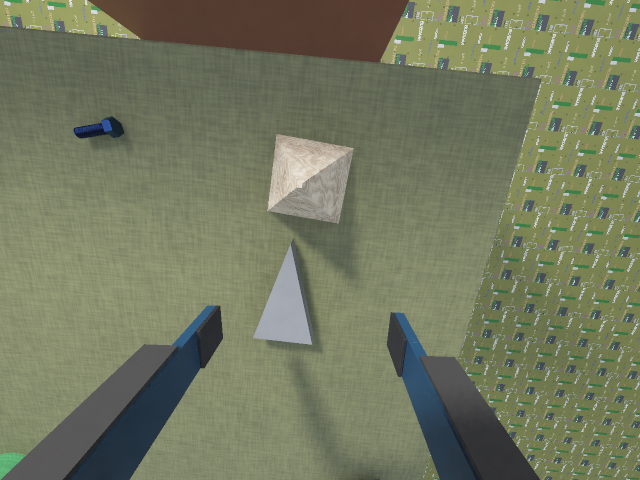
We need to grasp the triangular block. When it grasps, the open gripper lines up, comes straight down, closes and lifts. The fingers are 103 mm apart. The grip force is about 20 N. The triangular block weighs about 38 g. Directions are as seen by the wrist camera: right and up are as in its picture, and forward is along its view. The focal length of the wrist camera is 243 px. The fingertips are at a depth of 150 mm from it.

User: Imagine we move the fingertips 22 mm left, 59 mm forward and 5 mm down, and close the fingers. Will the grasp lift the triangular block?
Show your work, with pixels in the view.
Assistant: Open fingertips: (223, 304) and (342, 309)
Their height above the table: 14 mm
Way in: clear.
The fingers overlap it by 4 mm from their tips.
Width at the pads: 39 mm
Once gripped, the pads press on it about 15° from head-on.
Weight: about 38 g
Center of mass: (286, 305), 2 mm horizontally from the middle of where it's gripped
The pads can hold that.
Answer: Yes

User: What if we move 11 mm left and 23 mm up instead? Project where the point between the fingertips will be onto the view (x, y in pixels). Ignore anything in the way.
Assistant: (287, 288)

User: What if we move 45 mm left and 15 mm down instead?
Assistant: (232, 348)

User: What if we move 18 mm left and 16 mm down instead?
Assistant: (275, 351)
